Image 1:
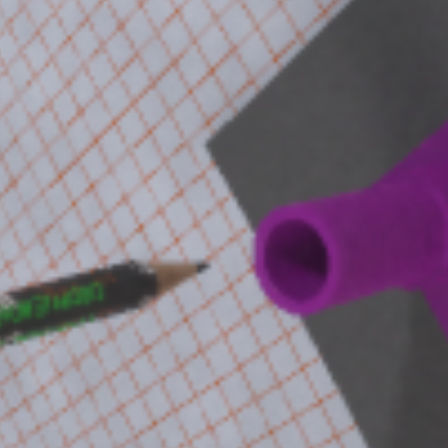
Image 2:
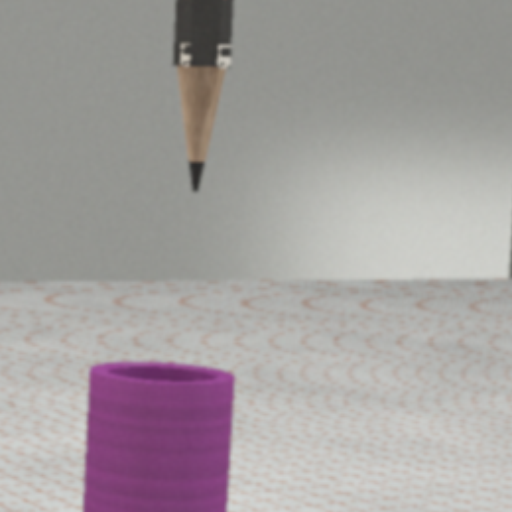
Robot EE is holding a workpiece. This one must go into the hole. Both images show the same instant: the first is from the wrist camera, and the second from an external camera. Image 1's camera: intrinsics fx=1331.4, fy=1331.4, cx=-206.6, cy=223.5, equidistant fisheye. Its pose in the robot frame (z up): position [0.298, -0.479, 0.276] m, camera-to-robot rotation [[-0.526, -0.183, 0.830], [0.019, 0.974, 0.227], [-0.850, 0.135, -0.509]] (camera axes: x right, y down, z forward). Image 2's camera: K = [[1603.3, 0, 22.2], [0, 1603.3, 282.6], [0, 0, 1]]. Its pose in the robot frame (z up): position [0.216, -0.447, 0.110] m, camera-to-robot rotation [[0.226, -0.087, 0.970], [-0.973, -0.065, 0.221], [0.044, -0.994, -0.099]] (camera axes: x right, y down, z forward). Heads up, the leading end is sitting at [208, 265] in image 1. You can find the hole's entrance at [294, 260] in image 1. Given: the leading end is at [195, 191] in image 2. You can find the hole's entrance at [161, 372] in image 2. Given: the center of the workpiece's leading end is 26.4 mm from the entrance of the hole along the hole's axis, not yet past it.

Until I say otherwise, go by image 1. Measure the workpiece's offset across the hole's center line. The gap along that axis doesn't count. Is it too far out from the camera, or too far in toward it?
Too far in toward the camera, 2 mm.

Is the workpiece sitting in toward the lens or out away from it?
in

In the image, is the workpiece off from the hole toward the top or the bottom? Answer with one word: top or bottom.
top

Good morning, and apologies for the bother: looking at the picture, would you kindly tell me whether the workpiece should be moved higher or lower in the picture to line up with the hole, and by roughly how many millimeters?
Lower, by 3 mm
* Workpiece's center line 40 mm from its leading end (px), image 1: [47, 307]
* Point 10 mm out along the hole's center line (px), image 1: [262, 269]
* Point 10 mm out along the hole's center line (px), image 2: [165, 303]
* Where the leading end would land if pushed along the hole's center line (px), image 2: [185, 374]
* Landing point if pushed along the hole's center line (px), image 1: [297, 243]
